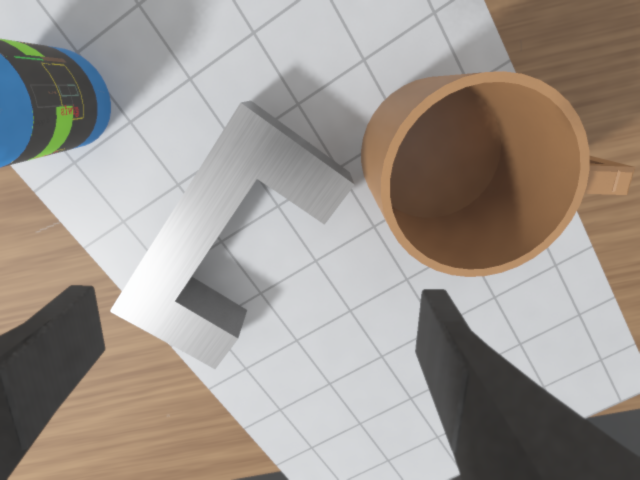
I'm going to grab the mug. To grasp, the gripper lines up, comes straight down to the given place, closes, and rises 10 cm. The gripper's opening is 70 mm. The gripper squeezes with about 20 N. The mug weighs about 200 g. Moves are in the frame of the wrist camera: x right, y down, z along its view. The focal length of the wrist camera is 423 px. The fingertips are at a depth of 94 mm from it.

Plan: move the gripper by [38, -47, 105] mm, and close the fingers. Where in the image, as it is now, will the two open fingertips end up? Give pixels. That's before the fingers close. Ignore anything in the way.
[298, 175] and [447, 177]

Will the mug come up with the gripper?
Yes.
